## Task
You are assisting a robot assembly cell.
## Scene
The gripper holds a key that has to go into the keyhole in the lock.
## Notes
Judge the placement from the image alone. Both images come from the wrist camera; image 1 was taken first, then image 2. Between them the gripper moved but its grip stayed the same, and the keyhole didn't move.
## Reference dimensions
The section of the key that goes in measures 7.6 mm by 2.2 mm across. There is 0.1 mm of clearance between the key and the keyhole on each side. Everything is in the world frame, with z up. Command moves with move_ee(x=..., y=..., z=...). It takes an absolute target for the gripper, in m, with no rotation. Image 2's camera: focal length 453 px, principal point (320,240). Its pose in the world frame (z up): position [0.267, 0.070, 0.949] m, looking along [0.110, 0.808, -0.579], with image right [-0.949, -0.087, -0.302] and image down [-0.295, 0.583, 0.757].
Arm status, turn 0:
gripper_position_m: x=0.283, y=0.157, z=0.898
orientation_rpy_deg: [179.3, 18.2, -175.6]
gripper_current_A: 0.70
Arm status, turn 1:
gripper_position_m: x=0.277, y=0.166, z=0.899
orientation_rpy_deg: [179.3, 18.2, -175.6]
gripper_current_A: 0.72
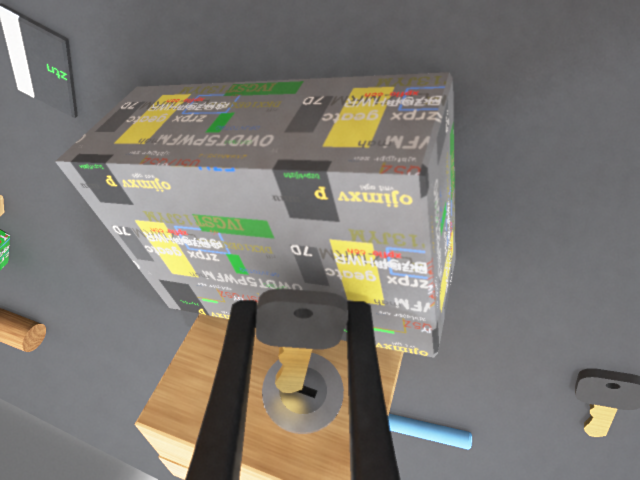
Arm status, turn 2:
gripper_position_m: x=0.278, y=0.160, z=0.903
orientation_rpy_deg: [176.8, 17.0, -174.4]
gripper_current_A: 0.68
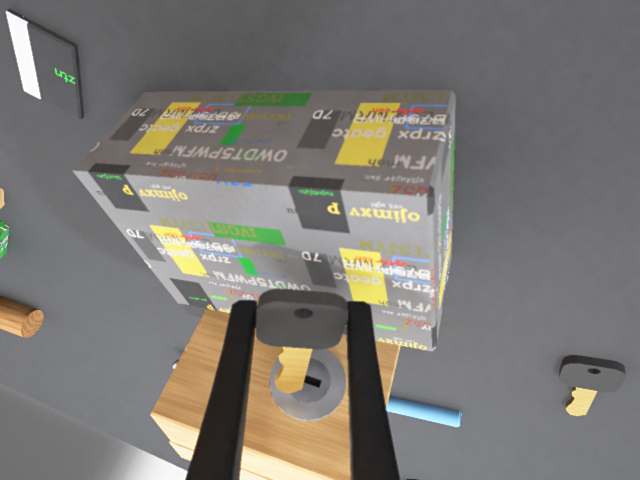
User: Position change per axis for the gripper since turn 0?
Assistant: x=-0.005, y=0.003, z=0.005
